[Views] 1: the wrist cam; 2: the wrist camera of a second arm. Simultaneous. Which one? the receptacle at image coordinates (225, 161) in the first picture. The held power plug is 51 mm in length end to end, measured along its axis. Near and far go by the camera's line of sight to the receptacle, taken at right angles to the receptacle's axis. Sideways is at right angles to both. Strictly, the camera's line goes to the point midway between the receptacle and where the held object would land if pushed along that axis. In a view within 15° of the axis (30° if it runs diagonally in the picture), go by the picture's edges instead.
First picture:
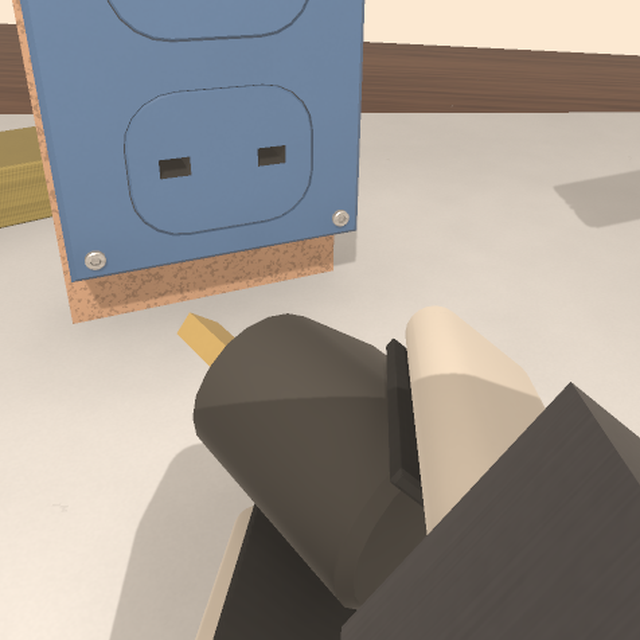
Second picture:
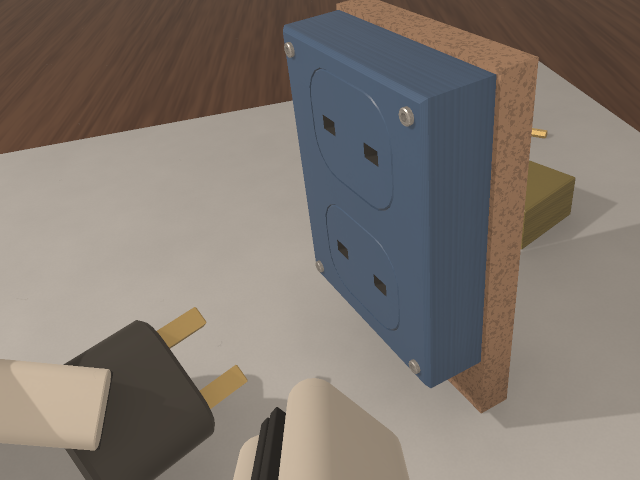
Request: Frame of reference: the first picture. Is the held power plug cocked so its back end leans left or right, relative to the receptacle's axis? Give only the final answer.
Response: right
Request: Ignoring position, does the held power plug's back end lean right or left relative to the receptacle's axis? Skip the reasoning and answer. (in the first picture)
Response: right
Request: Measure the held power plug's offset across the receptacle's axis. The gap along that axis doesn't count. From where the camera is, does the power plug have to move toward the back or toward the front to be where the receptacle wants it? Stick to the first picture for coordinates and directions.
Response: front
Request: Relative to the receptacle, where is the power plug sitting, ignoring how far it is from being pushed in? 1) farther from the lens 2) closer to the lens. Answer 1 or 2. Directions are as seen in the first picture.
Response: 1
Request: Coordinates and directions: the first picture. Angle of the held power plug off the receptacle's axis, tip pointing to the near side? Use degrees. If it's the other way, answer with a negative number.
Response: 6.1
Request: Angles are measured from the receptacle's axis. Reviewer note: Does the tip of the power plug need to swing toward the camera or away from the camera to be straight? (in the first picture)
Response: The tip needs to swing 6.1° away from the camera.
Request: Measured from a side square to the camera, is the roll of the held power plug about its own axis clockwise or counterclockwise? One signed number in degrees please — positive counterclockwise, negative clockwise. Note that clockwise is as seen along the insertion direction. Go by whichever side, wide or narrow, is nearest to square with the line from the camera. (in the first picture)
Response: 16.1
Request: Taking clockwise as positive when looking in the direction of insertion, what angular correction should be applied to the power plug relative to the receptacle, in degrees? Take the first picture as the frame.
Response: -39.8°
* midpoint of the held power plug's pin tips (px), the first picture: (242, 342)
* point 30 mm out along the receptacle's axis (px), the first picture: (266, 217)
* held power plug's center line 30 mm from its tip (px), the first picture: (350, 438)
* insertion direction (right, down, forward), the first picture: [-0.44, -0.43, 0.79]
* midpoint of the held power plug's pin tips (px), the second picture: (220, 344)
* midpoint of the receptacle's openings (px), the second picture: (360, 266)
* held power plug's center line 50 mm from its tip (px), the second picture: (73, 446)
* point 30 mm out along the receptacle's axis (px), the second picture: (273, 304)
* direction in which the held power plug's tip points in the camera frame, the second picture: [0.72, -0.47, 0.52]
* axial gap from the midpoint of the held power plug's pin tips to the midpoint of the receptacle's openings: 46.3 mm
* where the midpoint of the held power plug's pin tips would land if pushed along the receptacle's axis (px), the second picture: (348, 287)
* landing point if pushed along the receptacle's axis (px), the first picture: (185, 229)
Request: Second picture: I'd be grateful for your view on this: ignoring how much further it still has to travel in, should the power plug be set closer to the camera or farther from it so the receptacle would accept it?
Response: closer
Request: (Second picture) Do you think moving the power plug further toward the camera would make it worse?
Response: No
